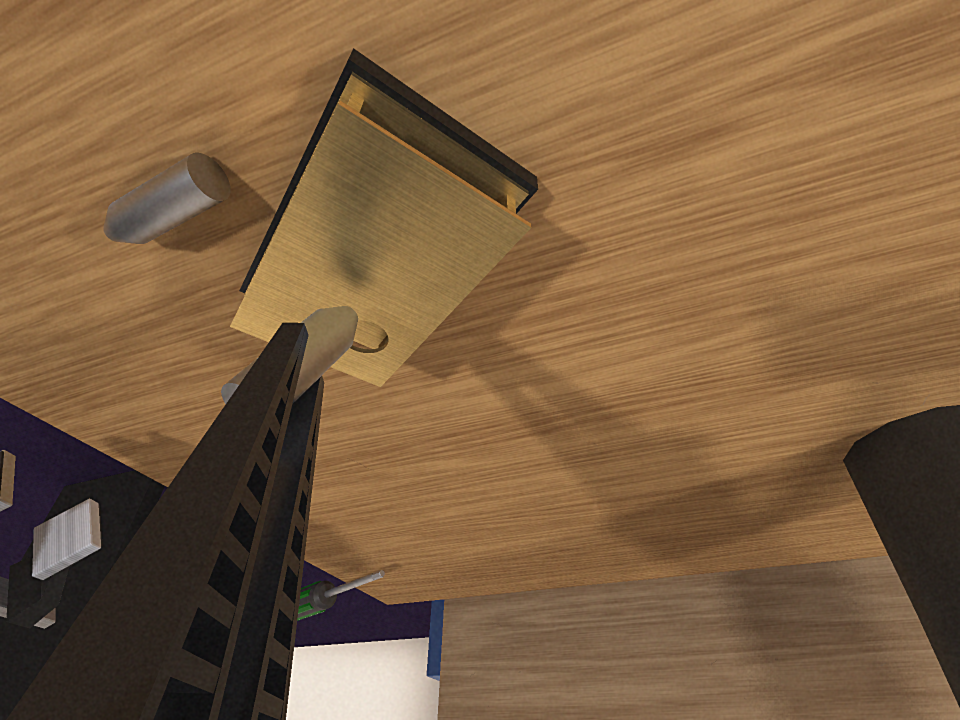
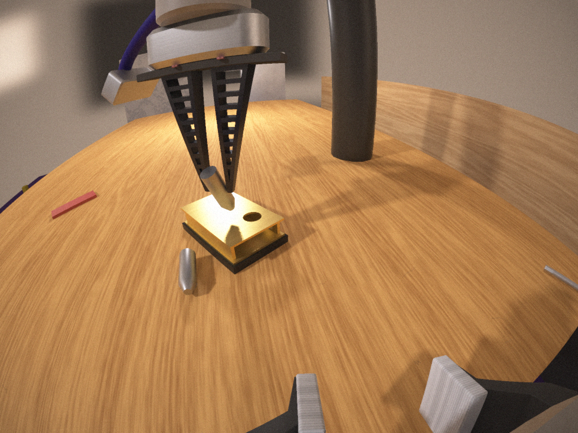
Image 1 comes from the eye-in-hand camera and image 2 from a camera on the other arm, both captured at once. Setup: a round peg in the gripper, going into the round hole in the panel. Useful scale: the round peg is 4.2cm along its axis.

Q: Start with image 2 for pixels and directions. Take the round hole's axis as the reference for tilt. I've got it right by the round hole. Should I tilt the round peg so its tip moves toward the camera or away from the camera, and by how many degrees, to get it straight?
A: Tip toward the camera, 16°

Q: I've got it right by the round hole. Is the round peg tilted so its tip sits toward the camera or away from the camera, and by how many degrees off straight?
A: Tip away from the camera, 16°

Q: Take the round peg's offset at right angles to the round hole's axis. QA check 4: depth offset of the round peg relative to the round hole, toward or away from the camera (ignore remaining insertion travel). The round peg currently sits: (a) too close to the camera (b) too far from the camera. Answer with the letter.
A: b

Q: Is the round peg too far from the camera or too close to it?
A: Too far from the camera, by 6.3 mm.

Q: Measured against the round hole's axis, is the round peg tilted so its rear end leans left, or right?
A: Left

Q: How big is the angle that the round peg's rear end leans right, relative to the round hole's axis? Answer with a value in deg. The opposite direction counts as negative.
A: -18

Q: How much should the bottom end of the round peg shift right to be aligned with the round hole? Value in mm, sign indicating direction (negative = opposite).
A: 16.3

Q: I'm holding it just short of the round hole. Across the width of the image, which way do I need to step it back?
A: To the right.
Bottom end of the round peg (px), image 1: [349, 315]
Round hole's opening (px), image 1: [364, 337]
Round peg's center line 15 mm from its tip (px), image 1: [317, 343]
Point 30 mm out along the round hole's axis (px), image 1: [347, 413]
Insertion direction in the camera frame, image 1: [0.02, -0.76, 0.65]
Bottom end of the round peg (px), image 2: [231, 208]
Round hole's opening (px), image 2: [252, 216]
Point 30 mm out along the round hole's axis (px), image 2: [248, 183]
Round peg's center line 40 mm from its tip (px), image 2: [209, 174]
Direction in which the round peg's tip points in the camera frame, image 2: [0.26, 0.60, 0.76]
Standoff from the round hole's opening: 7.3 mm
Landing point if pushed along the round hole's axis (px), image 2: [232, 215]
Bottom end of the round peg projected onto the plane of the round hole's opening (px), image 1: [353, 297]
